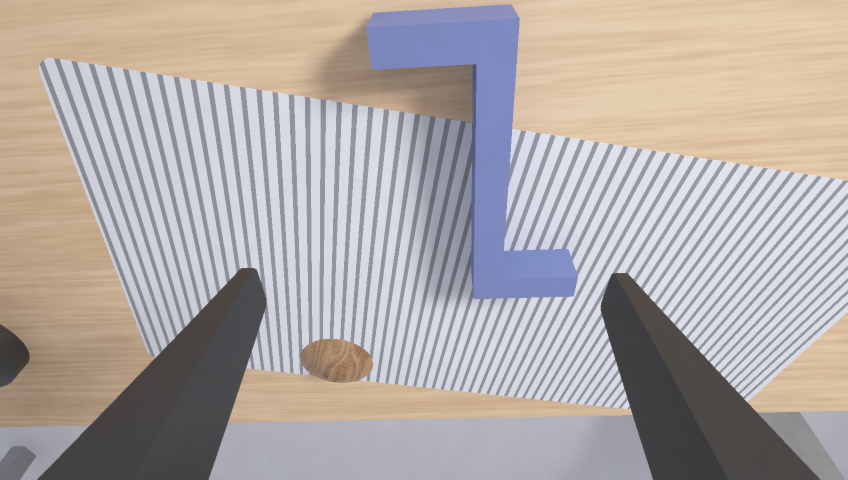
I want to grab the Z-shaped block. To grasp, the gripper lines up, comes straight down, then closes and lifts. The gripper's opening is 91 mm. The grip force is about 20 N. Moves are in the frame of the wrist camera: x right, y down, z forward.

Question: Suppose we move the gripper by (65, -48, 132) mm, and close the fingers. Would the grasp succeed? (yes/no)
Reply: yes
